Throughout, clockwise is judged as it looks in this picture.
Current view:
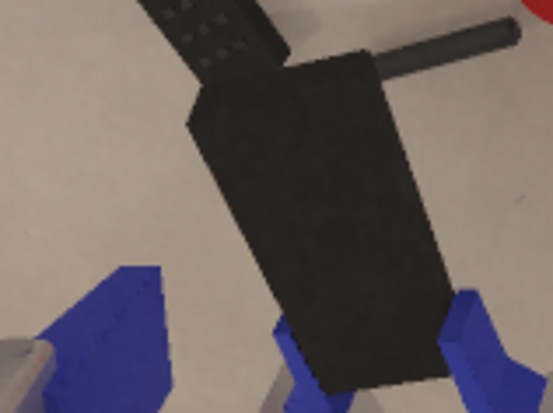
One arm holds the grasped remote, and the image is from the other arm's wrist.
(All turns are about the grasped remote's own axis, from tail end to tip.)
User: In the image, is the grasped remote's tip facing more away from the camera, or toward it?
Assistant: toward
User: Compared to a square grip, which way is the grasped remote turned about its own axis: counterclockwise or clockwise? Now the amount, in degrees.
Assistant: counterclockwise, 15°
